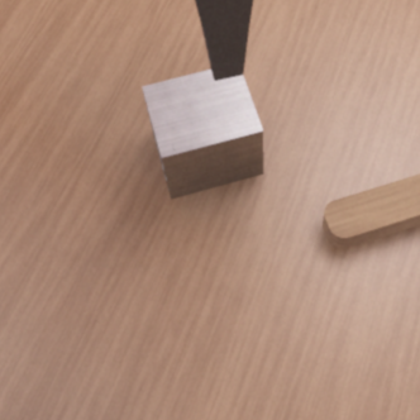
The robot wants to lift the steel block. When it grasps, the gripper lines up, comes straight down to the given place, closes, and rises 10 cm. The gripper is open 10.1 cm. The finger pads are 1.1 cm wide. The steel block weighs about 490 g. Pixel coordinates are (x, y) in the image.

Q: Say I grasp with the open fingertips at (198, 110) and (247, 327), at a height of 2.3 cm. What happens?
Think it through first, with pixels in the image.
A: Way in: a finger hits the steel block at (183, 93).
Answer: A finger hits the steel block on the way in.
